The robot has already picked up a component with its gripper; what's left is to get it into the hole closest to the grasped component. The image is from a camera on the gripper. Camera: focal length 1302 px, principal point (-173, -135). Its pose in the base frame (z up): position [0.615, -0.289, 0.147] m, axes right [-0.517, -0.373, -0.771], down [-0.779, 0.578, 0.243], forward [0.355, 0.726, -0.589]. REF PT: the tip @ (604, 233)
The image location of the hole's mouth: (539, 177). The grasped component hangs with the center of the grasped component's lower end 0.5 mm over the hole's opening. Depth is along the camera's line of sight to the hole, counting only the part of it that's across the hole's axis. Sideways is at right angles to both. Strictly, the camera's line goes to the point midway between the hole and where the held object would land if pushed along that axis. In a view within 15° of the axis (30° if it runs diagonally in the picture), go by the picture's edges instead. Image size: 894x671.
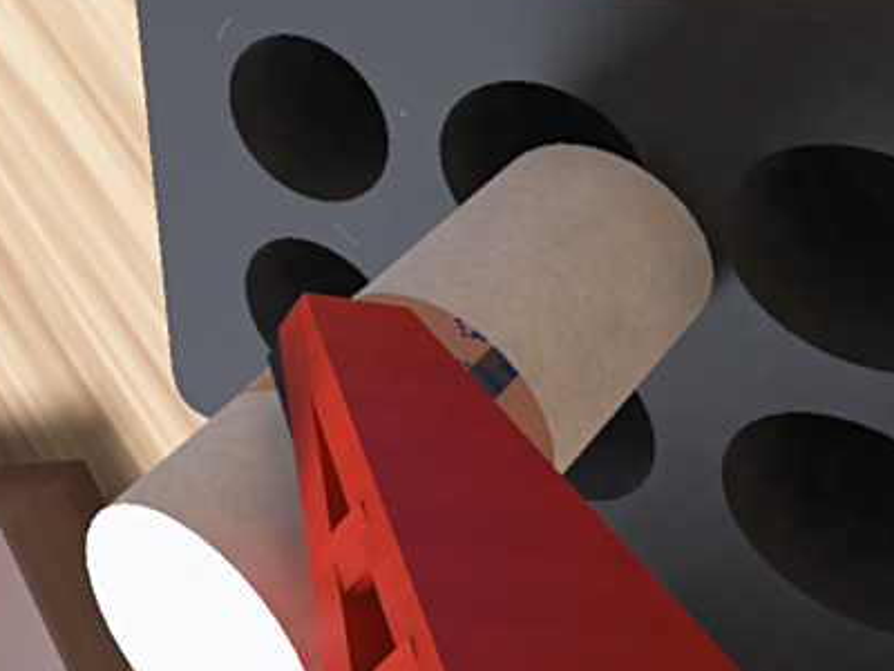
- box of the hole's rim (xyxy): [439, 80, 652, 275]
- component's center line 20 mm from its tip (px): (460, 375)
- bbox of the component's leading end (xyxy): [512, 148, 705, 318]
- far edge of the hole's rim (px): (481, 233)
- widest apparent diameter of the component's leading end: 214 px
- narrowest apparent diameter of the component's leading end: 142 px
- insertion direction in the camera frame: [0.77, -0.24, 0.59]
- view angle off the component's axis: 39°
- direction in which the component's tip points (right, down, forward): [0.78, -0.29, 0.55]
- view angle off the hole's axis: 35°
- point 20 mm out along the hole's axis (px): (401, 296)

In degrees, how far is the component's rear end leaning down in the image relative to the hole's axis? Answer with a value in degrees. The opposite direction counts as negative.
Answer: 0

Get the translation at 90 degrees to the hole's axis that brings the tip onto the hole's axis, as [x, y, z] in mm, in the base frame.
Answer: [5.1, 1.6, 0.0]

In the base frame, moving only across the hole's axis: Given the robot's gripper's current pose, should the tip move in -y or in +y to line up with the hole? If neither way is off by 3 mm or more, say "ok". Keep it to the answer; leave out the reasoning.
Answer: ok

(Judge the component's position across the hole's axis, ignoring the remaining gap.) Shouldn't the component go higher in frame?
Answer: Yes

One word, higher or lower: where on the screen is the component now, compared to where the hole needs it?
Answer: lower

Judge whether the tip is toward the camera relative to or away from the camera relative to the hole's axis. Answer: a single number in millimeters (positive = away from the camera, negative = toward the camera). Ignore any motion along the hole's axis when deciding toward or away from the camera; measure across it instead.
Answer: -0.5

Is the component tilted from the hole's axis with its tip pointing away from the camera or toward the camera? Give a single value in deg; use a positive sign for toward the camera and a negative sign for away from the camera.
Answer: 3

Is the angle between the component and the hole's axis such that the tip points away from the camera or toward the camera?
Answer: toward

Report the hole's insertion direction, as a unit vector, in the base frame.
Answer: [0.00, 0.00, -1.00]

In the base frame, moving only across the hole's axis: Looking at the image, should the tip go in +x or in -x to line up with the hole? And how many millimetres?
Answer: 5.1 mm +x
